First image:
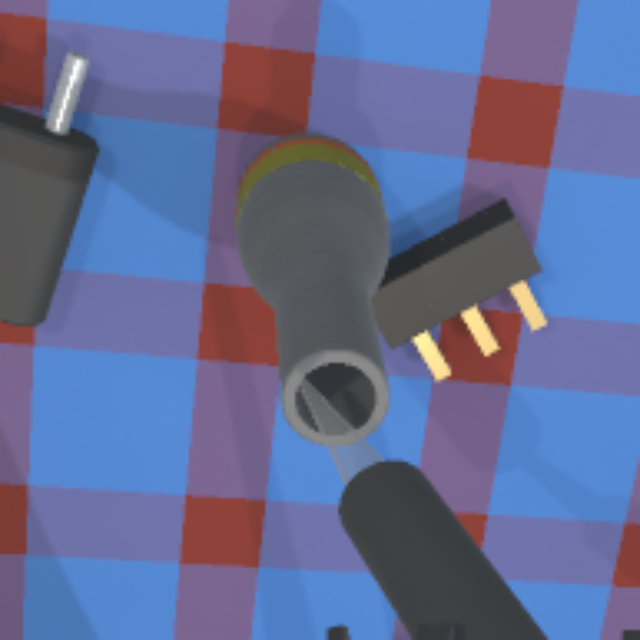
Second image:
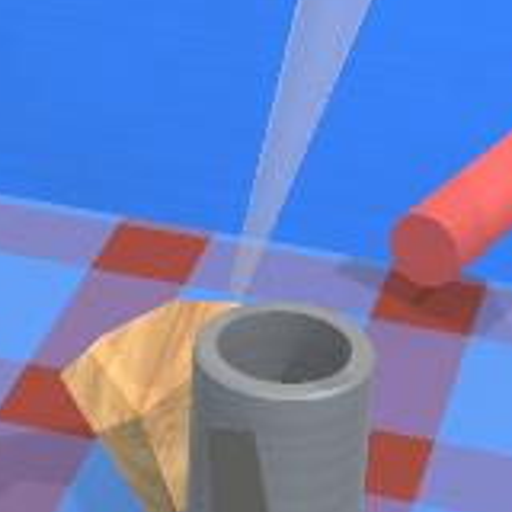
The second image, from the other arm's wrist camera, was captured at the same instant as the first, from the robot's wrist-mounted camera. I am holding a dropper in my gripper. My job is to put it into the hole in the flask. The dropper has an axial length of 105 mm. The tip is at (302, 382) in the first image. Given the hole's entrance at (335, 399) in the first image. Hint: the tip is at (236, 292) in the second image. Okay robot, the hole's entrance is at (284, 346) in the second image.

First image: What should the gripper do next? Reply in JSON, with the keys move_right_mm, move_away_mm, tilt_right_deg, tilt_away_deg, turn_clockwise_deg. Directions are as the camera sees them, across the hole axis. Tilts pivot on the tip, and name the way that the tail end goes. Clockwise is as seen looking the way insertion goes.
{"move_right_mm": 4.8, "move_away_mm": 4.9, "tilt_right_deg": -13, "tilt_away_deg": -1, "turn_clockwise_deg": 0}
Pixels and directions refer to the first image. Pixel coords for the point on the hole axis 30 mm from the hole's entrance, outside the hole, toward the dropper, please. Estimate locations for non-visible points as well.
(348, 490)
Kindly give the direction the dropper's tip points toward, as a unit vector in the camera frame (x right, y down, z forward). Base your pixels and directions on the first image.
[-0.40, -0.41, 0.82]
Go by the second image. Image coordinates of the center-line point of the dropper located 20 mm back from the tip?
(296, 111)
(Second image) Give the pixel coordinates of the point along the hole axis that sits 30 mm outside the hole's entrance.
(303, 54)
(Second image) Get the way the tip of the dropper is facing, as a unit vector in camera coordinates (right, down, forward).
[-0.25, 0.85, 0.46]
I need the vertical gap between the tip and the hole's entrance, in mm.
3
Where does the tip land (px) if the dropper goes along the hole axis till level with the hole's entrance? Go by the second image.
(235, 315)
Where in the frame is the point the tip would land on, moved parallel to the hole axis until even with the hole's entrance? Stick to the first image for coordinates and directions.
(301, 375)
